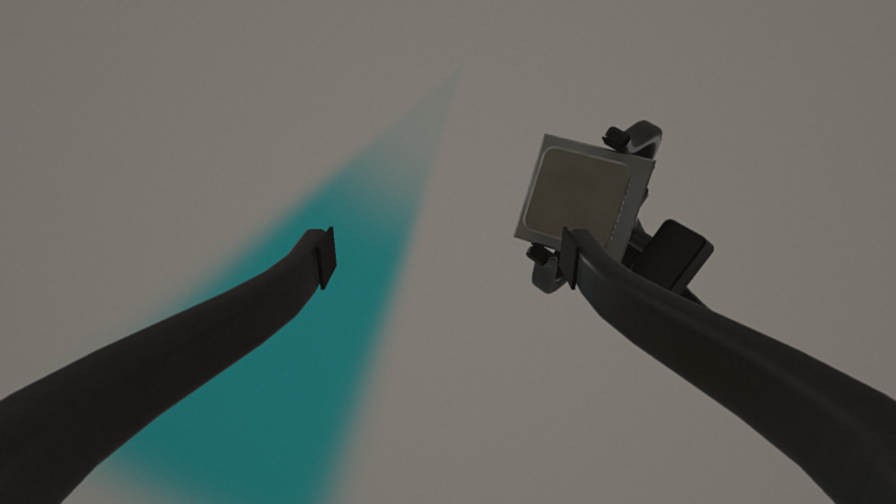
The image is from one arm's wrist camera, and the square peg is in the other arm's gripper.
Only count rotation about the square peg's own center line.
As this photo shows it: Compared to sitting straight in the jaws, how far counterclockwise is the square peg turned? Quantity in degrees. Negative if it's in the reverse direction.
16
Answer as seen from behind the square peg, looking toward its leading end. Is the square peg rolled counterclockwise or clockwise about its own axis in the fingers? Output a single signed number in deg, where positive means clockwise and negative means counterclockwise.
16
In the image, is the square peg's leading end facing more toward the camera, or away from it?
toward
